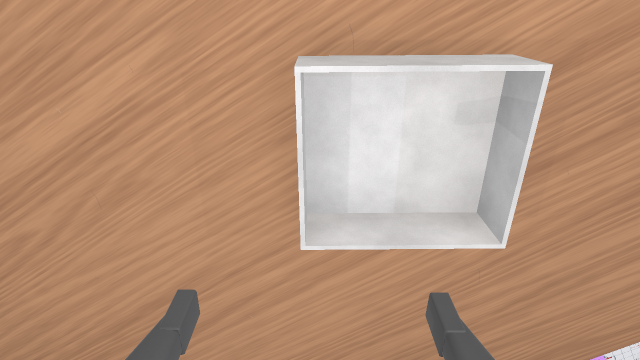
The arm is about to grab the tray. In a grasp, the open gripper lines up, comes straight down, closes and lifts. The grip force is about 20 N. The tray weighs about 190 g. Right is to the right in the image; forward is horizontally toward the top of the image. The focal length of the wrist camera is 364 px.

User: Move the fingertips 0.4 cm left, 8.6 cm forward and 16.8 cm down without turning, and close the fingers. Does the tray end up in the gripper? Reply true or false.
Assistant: false

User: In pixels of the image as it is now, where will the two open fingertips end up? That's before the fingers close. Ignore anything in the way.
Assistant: (244, 38) and (373, 41)

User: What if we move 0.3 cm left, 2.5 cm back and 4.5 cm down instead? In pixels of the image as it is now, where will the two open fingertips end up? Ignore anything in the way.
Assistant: (224, 275) and (393, 277)

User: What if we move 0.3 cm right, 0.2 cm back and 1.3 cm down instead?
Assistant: (215, 283) and (425, 285)
